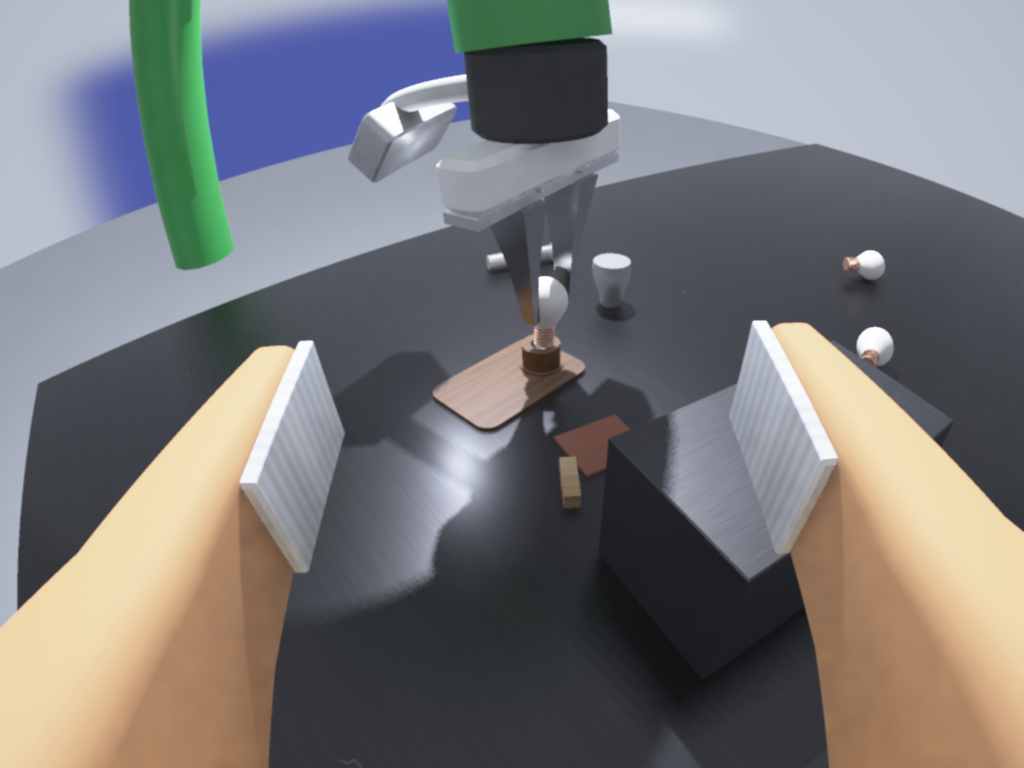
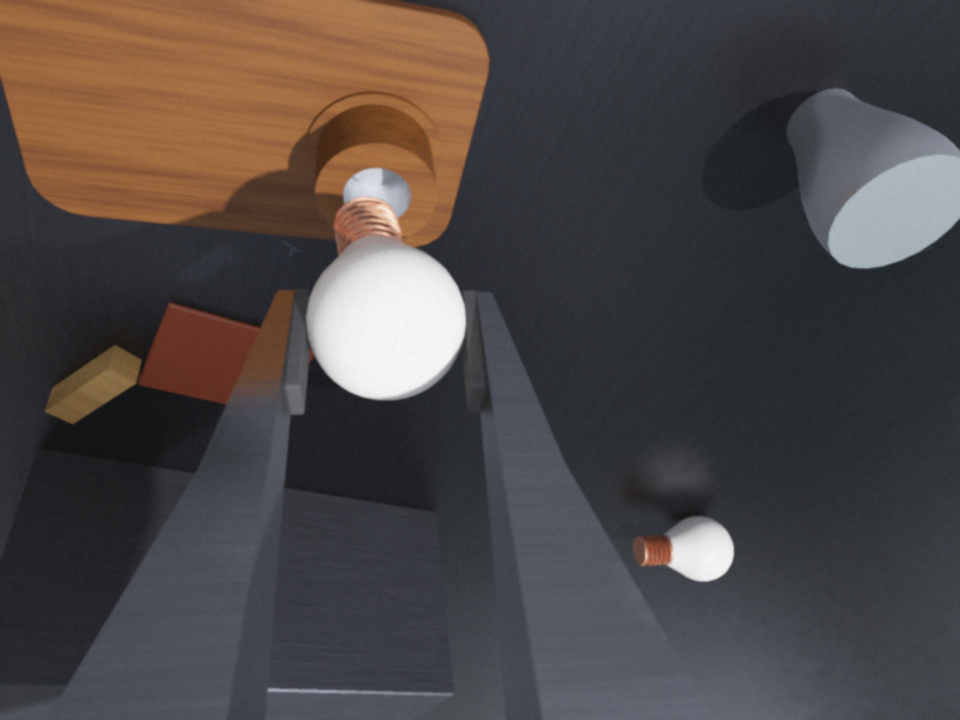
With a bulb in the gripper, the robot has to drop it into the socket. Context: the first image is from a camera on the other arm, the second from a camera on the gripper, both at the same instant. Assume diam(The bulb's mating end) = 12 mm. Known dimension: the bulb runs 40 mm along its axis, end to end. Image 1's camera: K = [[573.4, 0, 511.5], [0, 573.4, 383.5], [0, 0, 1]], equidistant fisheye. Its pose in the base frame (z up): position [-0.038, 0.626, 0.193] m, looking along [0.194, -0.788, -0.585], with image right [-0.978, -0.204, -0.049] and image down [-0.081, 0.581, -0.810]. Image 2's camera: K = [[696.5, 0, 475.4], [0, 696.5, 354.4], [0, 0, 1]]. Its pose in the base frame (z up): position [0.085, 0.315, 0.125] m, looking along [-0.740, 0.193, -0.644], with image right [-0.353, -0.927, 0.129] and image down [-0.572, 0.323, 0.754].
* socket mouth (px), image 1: (540, 343)
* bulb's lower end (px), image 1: (544, 343)
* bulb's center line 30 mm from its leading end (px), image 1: (545, 295)
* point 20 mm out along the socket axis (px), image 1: (540, 313)
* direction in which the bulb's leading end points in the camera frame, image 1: [0.01, 0.86, 0.50]
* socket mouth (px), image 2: (377, 196)
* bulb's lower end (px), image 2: (365, 221)
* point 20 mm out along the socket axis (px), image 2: (381, 269)
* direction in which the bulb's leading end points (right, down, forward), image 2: [-0.23, -0.73, 0.64]
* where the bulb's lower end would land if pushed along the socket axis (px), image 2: (365, 213)
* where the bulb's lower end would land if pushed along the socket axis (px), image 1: (544, 347)
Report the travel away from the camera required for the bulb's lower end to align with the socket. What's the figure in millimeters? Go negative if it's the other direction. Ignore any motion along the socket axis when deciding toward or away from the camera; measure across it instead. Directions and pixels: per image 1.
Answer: 4
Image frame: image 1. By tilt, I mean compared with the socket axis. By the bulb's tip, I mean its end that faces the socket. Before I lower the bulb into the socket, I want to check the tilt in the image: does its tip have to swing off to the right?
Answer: Yes
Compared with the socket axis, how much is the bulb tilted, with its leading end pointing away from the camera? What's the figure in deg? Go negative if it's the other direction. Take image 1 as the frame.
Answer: -6
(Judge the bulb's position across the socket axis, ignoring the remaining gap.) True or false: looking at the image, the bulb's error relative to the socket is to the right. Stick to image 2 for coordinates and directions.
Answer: False
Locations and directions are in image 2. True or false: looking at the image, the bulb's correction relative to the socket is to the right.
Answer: True
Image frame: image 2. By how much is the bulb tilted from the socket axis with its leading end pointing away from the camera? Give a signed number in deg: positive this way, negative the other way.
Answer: 1
